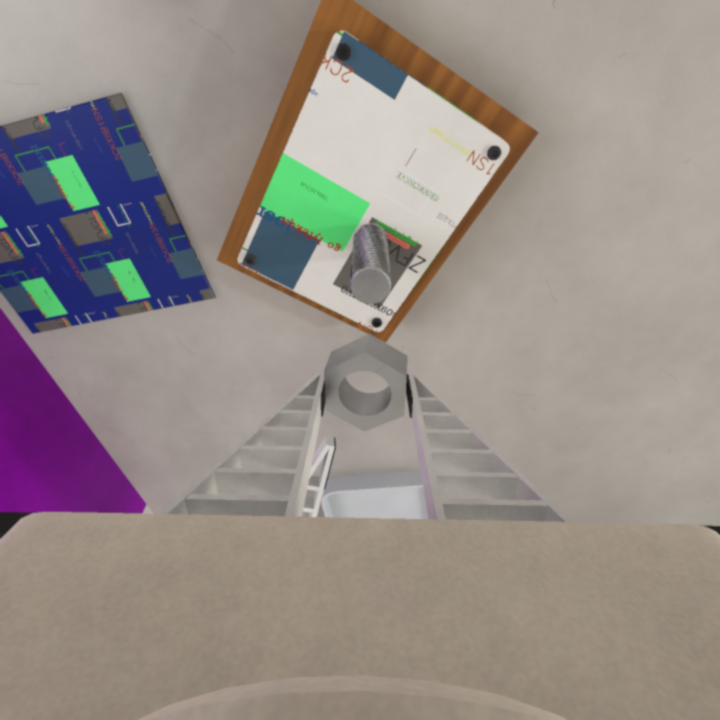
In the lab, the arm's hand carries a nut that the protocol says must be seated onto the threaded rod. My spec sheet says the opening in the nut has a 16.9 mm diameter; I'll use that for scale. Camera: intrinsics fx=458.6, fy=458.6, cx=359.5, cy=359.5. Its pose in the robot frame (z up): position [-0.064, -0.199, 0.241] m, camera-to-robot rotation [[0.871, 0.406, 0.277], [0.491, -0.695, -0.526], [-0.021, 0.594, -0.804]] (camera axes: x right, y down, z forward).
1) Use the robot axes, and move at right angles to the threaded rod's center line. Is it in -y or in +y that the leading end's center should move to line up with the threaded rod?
+y

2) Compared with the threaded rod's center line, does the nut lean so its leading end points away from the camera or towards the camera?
away

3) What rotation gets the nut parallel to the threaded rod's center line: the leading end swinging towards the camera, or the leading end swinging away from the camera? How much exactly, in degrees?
towards, 8°

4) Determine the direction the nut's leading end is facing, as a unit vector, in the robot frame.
[0.15, -0.07, -0.99]

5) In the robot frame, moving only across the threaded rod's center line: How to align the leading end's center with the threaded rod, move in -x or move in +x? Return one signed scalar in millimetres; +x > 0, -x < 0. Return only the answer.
-8

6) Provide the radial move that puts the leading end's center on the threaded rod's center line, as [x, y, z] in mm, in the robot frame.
[-7.7, 14.1, 0.0]

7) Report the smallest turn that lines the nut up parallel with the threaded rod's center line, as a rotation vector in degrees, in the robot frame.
[4, 8, 0]

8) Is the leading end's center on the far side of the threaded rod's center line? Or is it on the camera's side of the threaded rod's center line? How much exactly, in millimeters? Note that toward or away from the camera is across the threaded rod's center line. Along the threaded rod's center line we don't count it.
far side, 16 mm

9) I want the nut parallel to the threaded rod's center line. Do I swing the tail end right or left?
right

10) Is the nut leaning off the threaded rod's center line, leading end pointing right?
yes
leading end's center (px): (368, 372)
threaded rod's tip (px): (370, 286)
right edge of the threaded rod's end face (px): (389, 286)
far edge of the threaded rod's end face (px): (370, 303)
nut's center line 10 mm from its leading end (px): (365, 387)
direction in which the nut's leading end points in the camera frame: [0.11, -0.48, 0.87]
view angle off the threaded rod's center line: 27°

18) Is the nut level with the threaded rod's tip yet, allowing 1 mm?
no
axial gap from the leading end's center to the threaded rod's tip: 32 mm
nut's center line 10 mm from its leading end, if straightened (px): (368, 391)
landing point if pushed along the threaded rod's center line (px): (369, 323)
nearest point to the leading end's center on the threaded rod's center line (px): (370, 332)
